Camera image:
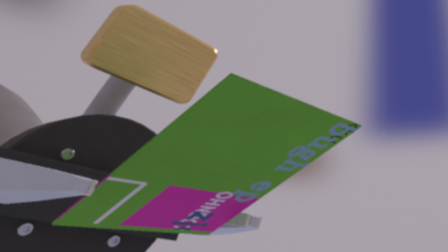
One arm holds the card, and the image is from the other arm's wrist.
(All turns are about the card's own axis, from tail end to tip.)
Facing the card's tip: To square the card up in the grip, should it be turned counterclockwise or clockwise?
Clockwise
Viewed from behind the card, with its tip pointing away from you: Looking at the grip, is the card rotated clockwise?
Yes
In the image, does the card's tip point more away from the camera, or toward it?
Toward
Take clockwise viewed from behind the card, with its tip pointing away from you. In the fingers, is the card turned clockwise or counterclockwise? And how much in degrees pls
5° clockwise
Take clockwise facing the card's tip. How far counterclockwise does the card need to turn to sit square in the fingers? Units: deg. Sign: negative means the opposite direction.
-5
